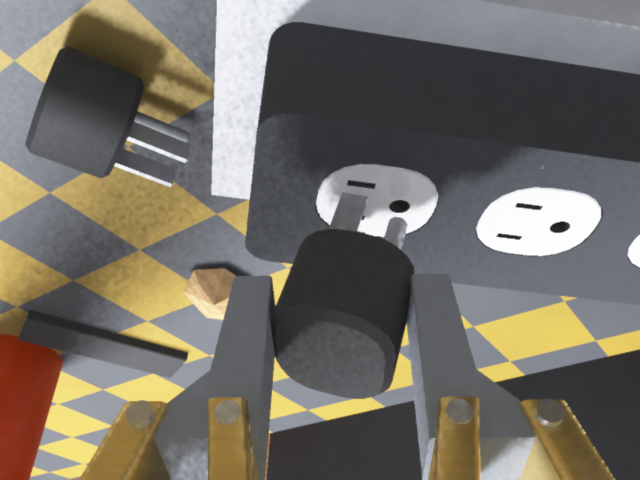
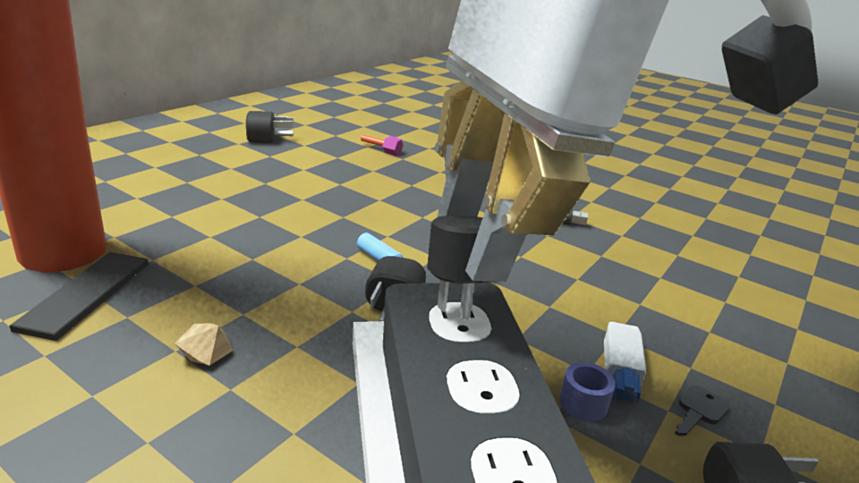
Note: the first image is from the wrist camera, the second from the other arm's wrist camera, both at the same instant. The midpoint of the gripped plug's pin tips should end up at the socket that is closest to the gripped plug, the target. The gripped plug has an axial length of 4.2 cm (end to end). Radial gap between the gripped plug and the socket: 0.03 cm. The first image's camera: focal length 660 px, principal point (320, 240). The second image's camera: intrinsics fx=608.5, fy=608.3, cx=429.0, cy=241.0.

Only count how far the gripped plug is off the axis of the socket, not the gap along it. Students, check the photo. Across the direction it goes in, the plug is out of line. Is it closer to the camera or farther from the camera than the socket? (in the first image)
Farther
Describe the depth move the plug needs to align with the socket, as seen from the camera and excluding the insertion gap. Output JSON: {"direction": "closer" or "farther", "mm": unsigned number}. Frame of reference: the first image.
{"direction": "closer", "mm": 0.8}
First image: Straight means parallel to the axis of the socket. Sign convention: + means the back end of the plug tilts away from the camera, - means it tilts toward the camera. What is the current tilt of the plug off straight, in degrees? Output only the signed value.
-6
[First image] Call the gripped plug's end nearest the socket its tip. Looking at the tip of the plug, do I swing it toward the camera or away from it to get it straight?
Toward
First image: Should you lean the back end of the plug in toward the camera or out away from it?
away
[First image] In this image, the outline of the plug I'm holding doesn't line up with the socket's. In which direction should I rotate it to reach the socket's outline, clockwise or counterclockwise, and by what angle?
Clockwise, 11°.
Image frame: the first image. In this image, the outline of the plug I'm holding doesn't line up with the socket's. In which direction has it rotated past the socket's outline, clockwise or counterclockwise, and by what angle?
Counterclockwise, 11°.
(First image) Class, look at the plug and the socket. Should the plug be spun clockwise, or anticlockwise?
clockwise
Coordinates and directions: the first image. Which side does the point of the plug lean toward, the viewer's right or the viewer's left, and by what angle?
The viewer's right, 13°
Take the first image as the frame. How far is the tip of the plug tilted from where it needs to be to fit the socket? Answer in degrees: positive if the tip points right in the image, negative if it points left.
+13°
